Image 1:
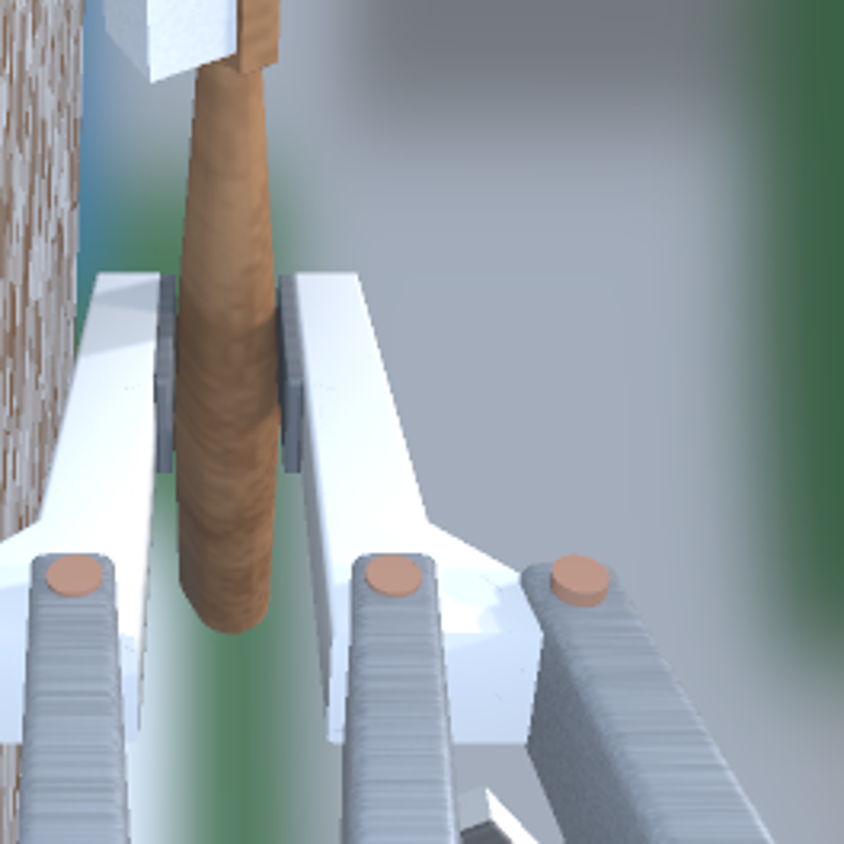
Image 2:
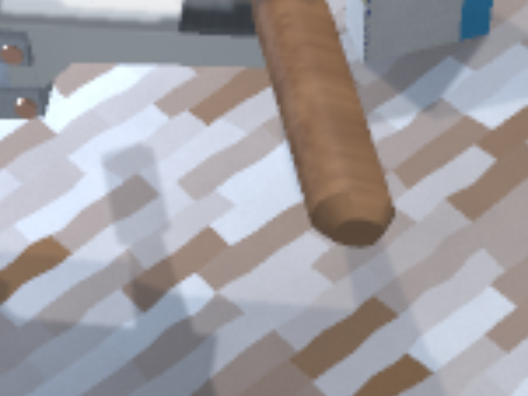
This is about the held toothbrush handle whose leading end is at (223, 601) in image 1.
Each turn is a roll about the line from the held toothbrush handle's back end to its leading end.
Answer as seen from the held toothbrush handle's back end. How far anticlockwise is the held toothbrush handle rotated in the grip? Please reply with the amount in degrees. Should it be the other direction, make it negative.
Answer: 30
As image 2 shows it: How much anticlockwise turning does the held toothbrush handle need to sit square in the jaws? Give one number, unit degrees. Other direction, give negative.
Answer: 30
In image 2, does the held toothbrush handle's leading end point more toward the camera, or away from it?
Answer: Toward
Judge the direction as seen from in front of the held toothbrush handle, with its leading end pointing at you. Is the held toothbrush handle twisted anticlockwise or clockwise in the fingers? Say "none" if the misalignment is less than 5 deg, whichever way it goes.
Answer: Clockwise
